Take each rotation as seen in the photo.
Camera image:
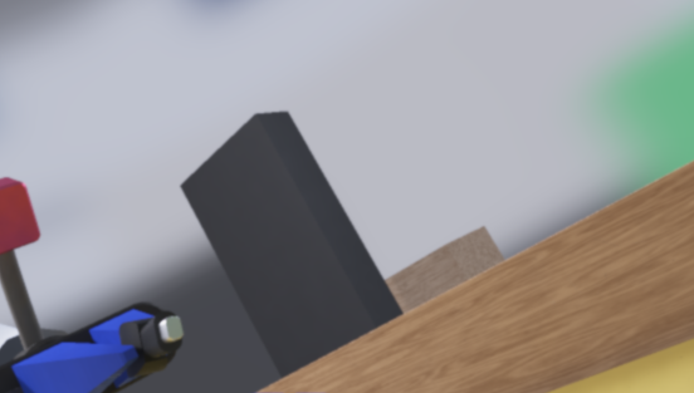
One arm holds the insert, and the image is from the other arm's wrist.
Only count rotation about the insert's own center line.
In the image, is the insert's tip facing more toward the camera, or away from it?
Toward
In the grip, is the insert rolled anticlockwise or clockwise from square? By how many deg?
15 degrees clockwise
